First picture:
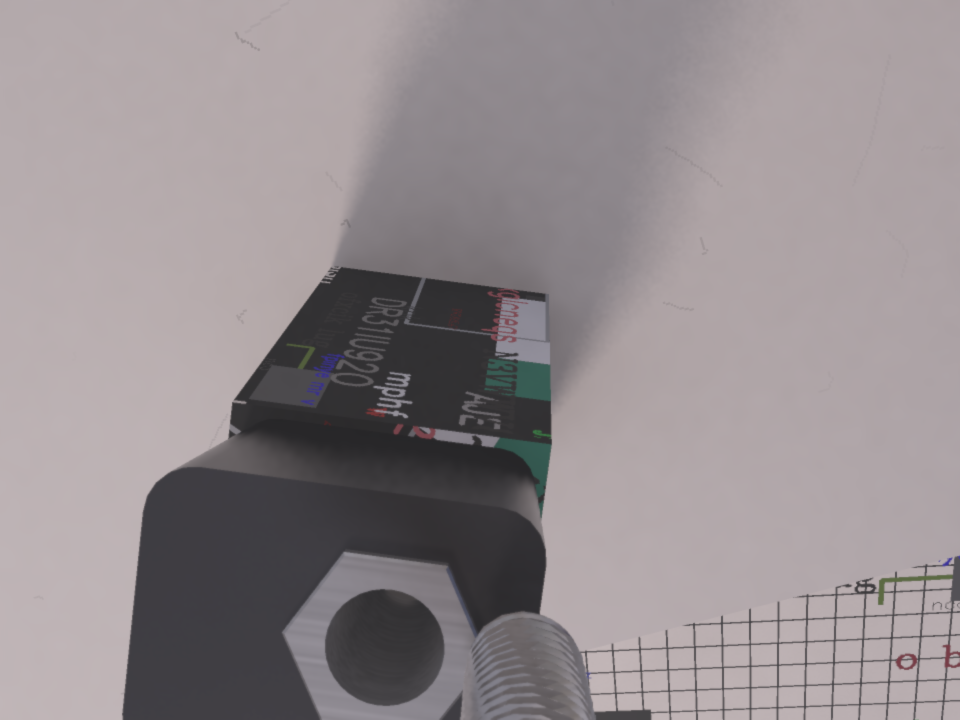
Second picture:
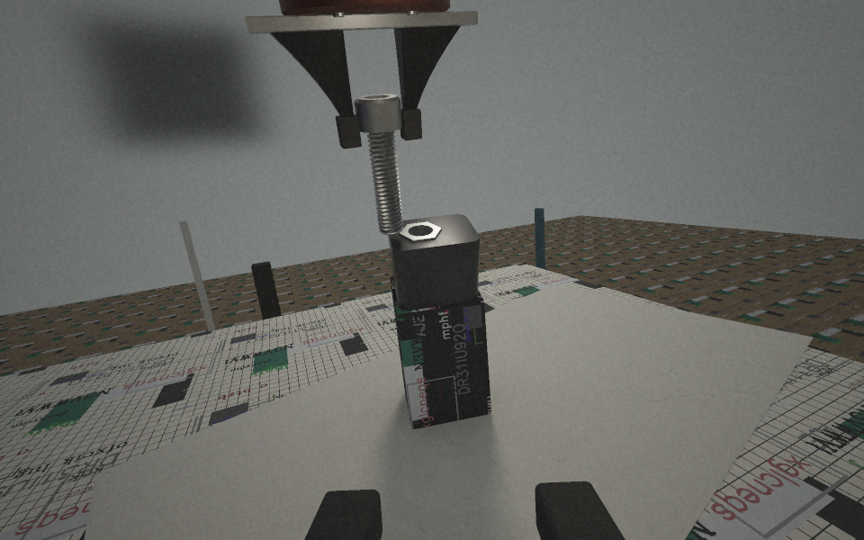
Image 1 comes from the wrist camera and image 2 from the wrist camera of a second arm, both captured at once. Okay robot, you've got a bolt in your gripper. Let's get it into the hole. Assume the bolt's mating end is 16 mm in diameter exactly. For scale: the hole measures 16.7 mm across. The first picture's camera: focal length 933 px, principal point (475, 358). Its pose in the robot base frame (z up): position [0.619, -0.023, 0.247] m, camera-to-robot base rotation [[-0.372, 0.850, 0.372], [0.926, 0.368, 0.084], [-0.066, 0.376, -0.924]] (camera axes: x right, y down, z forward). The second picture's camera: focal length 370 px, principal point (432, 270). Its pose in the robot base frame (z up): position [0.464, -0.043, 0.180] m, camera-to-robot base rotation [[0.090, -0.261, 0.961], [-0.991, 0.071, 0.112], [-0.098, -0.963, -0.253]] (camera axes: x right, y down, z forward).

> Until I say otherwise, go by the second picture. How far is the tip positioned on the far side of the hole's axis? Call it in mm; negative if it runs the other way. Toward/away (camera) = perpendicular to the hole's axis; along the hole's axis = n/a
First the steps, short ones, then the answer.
The second picture: tip at (391, 229), hole at (420, 230)
The first picture: tip at (524, 666), hole at (384, 647)
Let g be the gap along the axis, d the offset away from the second picture's camera, and s the offset to the right in the second picture
s ≈ -19.0 mm
In the second picture it looks 1.5 mm out along the axis: 0.9 g + 0.44 d + 0.02 s = 1.5
In the first picture it looks -3.2 mm out along the axis: 0.39 g + 0.92 d + 0.08 s = -3.2
Solving: g = 3.8 mm, d = -3.4 mm
=> -3.4
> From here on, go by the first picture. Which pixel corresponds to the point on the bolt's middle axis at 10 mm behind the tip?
(526, 700)
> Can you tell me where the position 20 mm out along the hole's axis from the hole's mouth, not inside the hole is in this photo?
(363, 714)
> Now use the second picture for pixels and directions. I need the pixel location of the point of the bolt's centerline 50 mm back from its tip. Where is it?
(382, 151)
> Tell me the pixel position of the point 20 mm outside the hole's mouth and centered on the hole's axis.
(418, 202)
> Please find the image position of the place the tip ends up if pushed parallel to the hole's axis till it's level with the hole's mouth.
(391, 235)
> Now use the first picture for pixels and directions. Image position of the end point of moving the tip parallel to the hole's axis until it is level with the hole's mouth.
(523, 655)
